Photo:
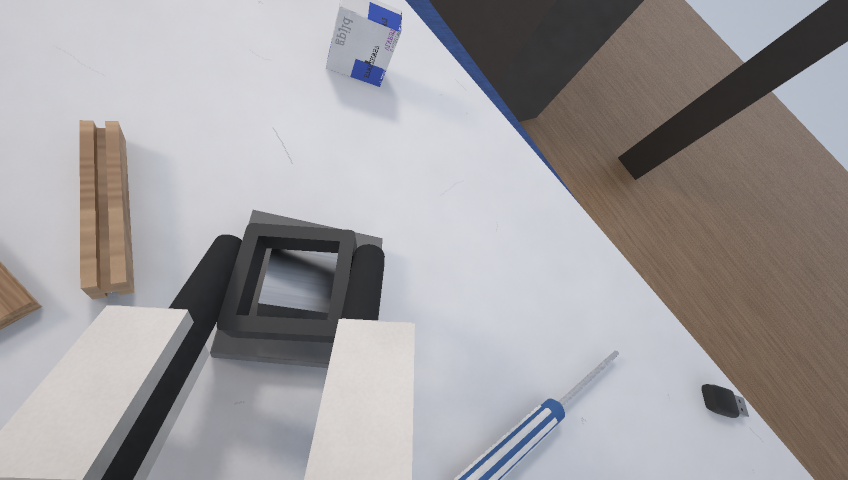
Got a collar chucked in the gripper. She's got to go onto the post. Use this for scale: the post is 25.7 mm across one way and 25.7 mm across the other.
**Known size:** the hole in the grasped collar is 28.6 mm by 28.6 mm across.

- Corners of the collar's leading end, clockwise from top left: x=256, y=235, x=357, y=242, x=344, y=343, x=227, y=337
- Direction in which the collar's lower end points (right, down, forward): [-0.08, 0.48, 0.88]
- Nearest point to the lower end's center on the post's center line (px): x=304, y=269

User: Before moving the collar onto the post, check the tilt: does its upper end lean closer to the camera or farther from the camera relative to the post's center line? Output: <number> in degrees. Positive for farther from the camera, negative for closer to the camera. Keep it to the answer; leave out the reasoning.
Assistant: -3

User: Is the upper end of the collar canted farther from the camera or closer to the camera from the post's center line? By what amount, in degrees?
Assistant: Closer, 3°

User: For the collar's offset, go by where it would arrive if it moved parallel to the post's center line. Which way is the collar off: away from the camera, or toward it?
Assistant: toward
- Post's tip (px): x=301, y=276
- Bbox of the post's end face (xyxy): [258, 239, 339, 313]
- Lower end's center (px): x=297, y=286
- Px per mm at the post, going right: 2.7

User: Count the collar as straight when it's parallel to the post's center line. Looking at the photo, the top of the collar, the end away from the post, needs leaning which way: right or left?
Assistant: right

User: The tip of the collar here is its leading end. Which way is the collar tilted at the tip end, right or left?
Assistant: Right
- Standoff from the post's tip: 6 mm
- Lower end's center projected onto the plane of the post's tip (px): x=295, y=292
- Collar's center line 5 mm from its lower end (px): x=294, y=281
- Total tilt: 18°
